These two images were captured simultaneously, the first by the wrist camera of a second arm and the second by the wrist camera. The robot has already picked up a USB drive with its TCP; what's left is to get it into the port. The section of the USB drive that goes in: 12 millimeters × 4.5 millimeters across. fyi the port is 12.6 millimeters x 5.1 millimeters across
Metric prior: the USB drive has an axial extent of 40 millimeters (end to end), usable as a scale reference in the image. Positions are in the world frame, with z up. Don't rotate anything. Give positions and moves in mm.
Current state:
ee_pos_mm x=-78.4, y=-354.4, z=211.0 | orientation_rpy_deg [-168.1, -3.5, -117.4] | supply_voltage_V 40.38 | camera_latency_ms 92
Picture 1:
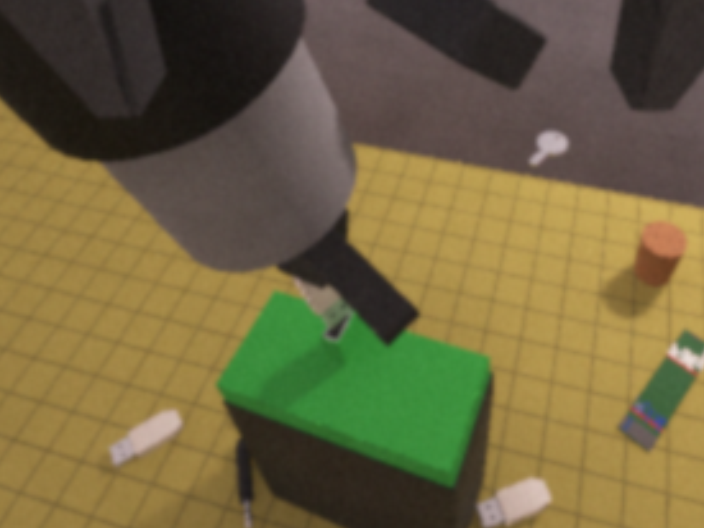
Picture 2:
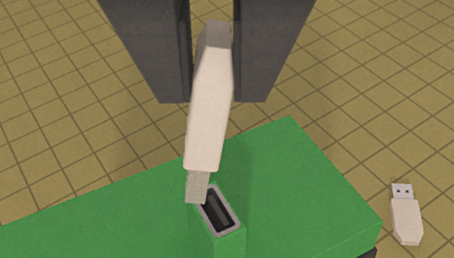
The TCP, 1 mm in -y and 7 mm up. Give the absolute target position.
x=-78.4, y=-355.4, z=218.0
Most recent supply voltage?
40.38 V
